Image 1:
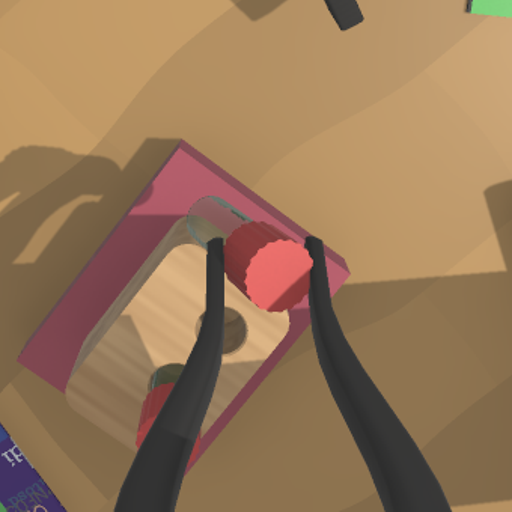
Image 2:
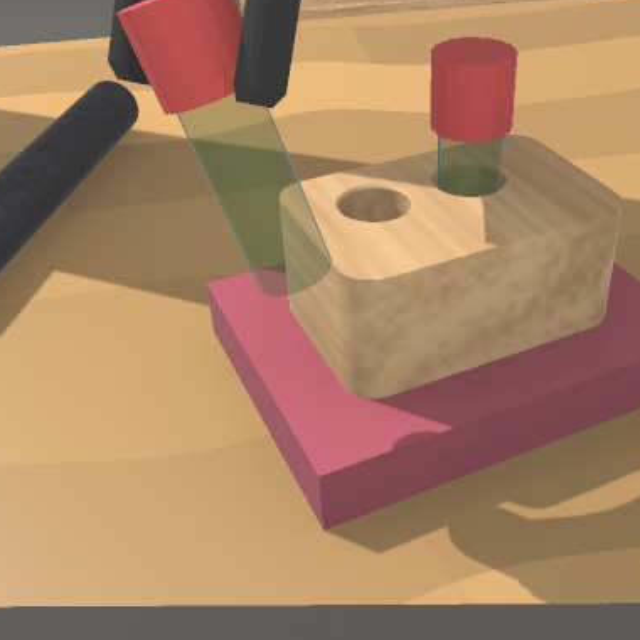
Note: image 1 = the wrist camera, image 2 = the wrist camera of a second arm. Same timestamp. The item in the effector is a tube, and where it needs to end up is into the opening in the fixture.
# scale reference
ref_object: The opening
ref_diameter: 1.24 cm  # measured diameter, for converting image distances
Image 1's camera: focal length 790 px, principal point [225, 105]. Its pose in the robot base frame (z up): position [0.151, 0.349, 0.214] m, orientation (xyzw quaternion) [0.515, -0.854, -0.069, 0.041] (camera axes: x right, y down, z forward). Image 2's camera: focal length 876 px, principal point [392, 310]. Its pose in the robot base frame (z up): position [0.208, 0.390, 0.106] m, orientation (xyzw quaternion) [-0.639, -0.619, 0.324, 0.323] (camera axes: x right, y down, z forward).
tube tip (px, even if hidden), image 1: [208, 218]
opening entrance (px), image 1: [220, 331]
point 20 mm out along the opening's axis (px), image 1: [219, 372]
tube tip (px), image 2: [297, 278]
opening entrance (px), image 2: [374, 202]
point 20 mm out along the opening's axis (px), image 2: [371, 88]
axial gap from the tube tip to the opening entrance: 2.9 mm
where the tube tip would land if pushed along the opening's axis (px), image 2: [298, 295]
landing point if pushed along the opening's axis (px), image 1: [208, 214]
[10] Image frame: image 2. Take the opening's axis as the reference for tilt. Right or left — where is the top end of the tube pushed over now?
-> It is pushed over to the left.
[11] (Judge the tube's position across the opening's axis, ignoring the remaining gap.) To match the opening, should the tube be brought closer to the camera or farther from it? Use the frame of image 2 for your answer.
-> Farther
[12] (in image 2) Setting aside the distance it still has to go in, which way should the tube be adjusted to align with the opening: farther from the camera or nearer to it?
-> Farther
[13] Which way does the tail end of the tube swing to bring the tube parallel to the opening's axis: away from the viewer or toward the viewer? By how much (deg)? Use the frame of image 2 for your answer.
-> toward, 10°
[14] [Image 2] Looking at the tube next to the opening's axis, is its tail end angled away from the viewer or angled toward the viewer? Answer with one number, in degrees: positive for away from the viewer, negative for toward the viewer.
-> 10
